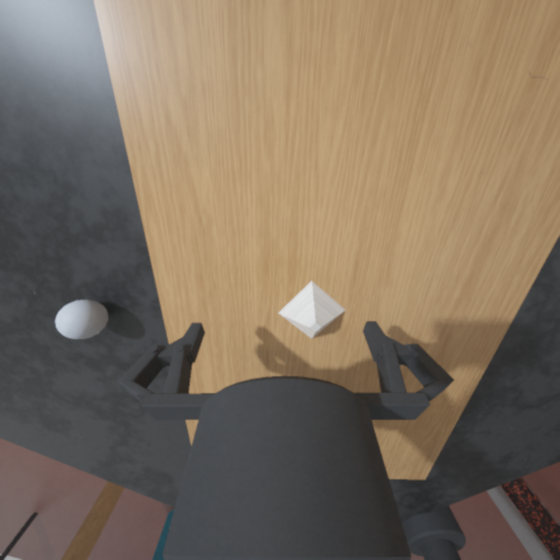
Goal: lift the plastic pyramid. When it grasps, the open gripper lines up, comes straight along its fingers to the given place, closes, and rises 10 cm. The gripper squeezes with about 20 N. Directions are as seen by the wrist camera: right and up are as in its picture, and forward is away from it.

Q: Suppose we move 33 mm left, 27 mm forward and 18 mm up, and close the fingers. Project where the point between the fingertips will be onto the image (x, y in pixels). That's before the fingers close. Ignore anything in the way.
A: (241, 297)

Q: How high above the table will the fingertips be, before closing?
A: 9 mm

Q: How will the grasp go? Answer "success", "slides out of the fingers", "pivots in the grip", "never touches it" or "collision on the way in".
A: collision on the way in
